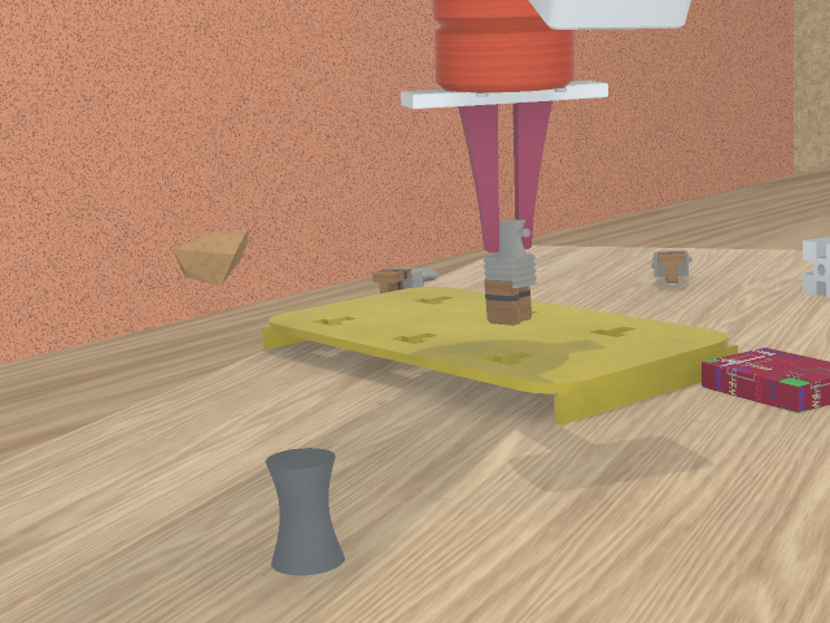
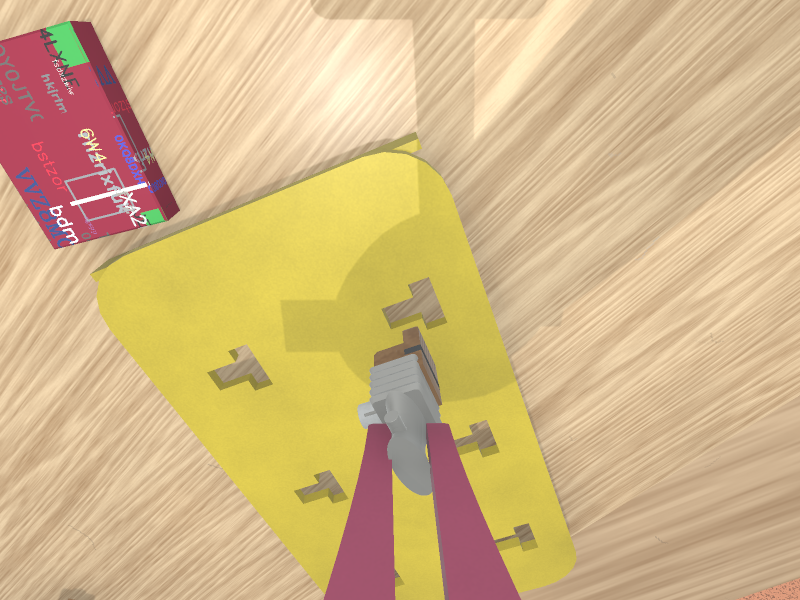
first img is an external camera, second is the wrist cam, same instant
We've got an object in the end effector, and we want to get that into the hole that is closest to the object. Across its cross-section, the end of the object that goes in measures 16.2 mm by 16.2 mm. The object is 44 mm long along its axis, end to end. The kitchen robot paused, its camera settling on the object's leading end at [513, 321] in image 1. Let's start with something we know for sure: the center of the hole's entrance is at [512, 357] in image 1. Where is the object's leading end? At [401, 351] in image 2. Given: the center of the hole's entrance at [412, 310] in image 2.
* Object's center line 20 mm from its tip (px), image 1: [510, 276]
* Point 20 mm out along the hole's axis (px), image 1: [510, 312]
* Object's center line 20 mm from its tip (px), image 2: [405, 396]
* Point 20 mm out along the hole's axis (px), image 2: [416, 343]
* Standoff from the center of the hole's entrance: 1.41 cm
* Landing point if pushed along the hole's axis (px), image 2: [400, 327]
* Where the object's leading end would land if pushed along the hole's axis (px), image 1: [515, 353]
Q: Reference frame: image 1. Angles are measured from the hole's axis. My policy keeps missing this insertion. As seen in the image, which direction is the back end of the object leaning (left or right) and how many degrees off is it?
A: Left, 2 degrees
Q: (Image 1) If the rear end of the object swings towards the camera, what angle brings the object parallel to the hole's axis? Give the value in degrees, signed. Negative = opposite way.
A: +3
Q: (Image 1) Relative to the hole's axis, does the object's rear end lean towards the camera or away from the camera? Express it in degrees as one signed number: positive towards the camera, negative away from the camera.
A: -3
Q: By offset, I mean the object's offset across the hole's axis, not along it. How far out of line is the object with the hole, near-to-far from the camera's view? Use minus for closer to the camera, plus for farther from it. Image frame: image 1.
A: +7.6 mm
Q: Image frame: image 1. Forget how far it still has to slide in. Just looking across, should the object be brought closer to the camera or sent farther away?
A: closer
